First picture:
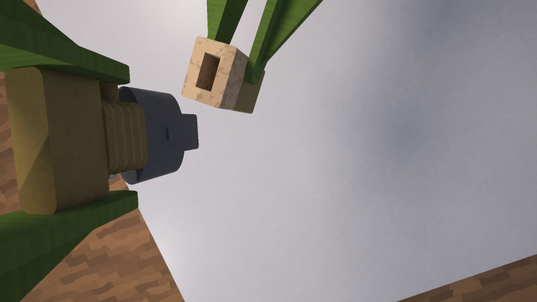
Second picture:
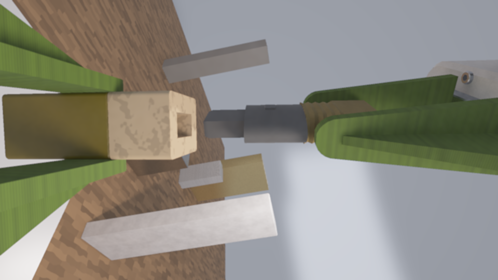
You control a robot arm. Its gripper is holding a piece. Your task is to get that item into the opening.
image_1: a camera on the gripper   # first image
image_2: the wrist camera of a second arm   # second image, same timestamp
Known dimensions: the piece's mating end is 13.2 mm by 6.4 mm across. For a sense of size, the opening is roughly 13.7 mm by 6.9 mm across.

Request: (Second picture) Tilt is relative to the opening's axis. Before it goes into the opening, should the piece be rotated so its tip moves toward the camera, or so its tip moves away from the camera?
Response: It should be rotated so its tip moves away from the camera.
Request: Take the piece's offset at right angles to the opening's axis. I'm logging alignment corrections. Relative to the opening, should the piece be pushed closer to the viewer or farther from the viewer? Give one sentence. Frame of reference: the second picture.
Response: It should be pushed closer to the viewer.
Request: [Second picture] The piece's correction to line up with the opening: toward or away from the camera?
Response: Toward
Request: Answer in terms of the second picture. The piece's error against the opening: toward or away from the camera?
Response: Away
